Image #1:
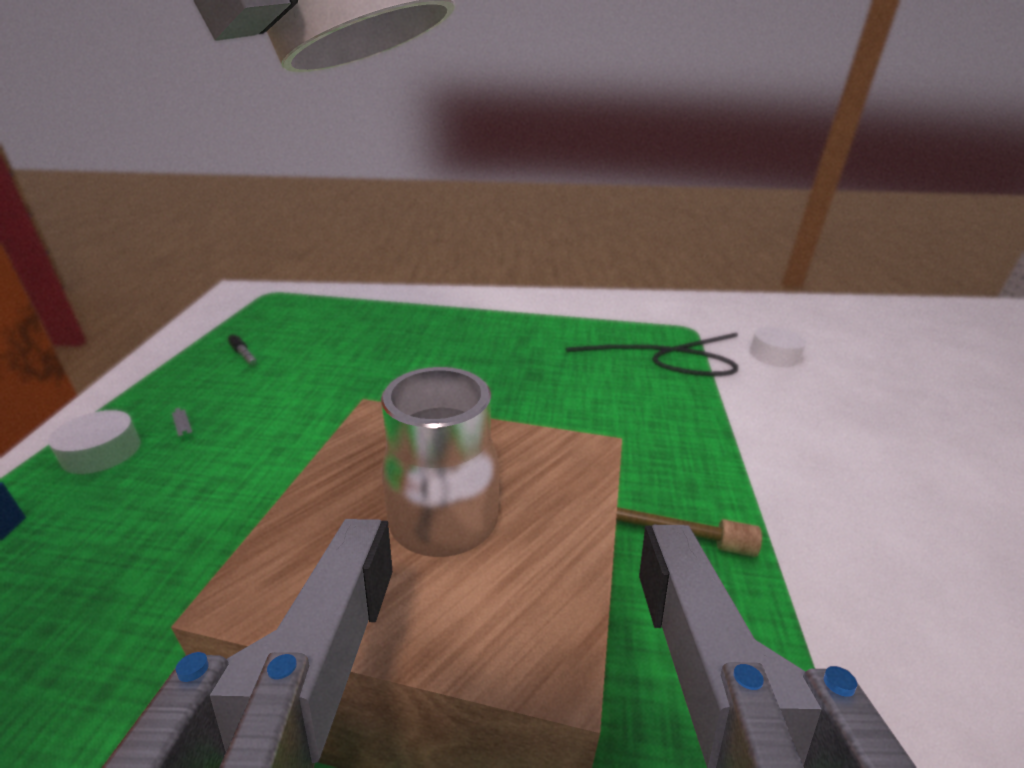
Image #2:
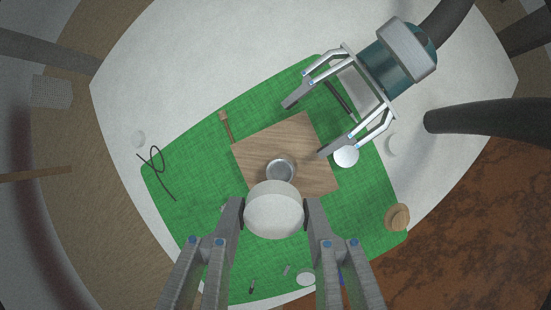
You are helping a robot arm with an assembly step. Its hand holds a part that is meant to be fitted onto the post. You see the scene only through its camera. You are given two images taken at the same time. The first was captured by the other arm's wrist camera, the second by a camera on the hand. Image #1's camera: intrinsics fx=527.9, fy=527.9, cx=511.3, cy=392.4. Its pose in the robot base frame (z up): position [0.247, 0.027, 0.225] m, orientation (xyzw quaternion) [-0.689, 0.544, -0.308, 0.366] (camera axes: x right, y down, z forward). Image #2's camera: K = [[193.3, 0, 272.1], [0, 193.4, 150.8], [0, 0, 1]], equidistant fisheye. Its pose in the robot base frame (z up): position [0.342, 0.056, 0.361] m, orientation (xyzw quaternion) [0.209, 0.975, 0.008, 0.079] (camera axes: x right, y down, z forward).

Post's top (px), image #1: (436, 393)
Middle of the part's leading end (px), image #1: (370, 39)
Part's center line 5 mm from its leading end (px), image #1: (360, 13)
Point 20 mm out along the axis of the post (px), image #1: (433, 337)
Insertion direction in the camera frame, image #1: [-0.03, 0.84, 0.54]
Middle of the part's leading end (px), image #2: (274, 203)
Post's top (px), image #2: (279, 172)
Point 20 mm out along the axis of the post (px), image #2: (277, 175)
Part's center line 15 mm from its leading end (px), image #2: (273, 216)
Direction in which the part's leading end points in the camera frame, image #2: [0.02, -0.37, 0.93]
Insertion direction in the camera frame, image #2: [0.15, -0.05, 0.99]
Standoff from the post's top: 94 mm
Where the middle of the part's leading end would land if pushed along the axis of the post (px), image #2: (285, 179)
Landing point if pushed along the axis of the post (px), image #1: (405, 394)
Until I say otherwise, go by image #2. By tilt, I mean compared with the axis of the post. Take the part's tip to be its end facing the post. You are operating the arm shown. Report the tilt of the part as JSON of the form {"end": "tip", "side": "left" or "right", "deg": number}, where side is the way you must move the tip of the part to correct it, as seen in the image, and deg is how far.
{"end": "tip", "side": "right", "deg": 7.2}
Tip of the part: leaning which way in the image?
Left
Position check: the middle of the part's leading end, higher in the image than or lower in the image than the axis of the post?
Lower
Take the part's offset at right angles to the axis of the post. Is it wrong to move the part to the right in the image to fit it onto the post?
Yes
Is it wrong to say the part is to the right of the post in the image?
No
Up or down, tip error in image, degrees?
Up 18.8°
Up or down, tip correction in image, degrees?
Down 18.8°
